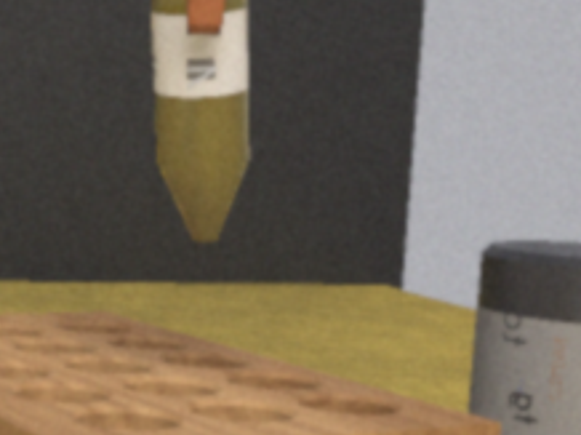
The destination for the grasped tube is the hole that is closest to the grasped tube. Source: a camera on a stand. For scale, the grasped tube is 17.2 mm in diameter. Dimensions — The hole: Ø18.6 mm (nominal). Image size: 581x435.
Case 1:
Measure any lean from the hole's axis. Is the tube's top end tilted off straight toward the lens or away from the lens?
Toward the lens, 11 degrees.

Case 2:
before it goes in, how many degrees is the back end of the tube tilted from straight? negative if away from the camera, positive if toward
+11°
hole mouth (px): [170, 386]

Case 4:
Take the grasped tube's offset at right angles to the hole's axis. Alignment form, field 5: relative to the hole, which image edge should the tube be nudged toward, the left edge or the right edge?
Left edge

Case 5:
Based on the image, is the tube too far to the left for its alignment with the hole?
No
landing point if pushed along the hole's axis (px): [196, 388]
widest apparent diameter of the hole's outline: 94 px
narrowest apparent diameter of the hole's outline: 17 px
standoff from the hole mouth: 29.5 mm
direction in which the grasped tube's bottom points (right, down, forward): [0.07, 0.95, 0.32]
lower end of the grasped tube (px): [205, 238]

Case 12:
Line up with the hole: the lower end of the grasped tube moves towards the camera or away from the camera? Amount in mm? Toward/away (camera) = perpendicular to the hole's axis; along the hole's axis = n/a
Can't tell exactly from this view: somewhere between 9.0 mm towards and 3.0 mm away. A closer look or another angle would help.

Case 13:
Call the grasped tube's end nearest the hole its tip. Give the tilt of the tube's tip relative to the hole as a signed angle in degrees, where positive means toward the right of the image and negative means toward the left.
+5°

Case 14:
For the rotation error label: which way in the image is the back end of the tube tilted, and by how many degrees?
Left, 5°
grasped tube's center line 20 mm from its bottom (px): [202, 136]
